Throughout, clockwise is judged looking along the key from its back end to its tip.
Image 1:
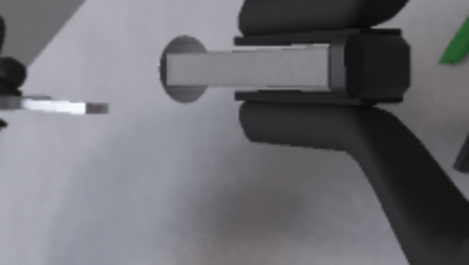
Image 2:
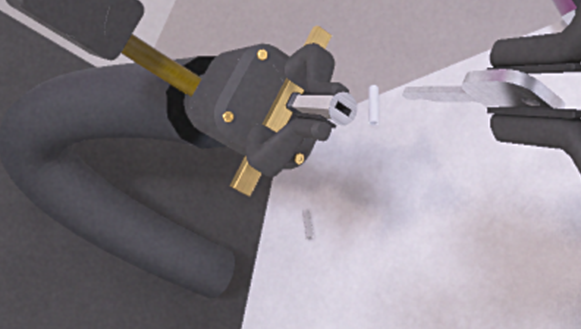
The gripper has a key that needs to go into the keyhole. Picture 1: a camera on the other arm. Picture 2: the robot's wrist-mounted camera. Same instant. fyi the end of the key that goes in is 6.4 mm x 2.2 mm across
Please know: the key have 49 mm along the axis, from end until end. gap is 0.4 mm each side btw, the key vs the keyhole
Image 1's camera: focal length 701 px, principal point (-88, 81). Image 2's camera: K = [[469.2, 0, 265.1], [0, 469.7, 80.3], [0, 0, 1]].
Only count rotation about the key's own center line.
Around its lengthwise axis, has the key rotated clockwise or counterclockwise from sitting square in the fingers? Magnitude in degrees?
29 deg clockwise
